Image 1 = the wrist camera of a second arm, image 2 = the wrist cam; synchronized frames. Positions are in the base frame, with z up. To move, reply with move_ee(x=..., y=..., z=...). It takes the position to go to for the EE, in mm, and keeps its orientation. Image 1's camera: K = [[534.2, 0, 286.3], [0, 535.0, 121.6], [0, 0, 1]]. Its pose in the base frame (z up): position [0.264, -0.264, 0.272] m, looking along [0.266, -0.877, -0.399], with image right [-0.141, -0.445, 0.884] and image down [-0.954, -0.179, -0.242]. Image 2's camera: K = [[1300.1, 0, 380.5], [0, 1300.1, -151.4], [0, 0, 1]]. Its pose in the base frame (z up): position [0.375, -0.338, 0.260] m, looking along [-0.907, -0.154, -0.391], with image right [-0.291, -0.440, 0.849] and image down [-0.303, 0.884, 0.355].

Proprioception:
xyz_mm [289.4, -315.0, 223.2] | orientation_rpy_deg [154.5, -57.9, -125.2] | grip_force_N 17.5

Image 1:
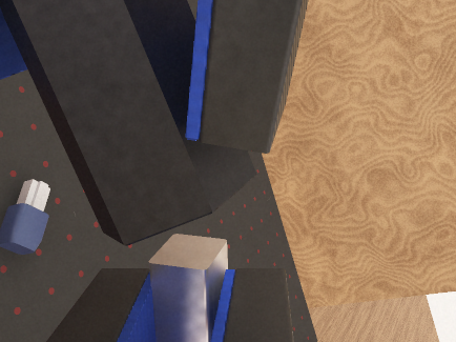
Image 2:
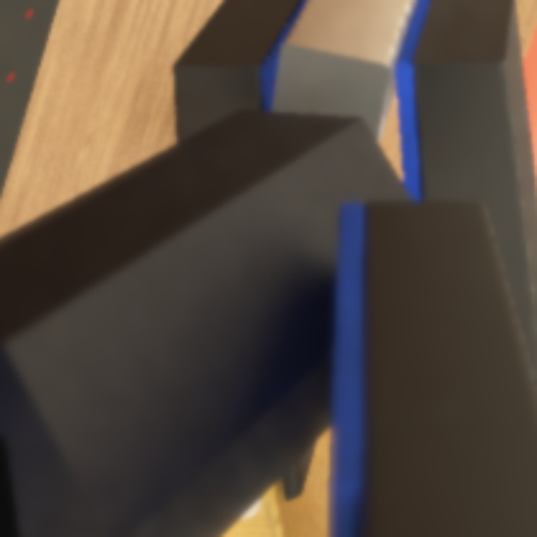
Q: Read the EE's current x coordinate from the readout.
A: 289.4
